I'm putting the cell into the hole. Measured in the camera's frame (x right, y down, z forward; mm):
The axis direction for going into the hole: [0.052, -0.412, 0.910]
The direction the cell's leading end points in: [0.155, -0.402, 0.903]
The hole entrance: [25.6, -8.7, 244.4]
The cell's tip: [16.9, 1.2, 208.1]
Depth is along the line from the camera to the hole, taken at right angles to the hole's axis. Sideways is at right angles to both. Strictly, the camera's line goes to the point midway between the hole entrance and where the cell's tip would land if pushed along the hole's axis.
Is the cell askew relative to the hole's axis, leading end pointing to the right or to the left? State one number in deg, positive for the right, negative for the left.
5.9
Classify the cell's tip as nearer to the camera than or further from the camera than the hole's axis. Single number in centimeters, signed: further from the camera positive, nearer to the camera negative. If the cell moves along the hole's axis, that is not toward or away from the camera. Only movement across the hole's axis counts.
-0.66
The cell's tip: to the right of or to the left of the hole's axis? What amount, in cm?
left, 0.60 cm
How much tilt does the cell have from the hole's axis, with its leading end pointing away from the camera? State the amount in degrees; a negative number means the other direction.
1.1
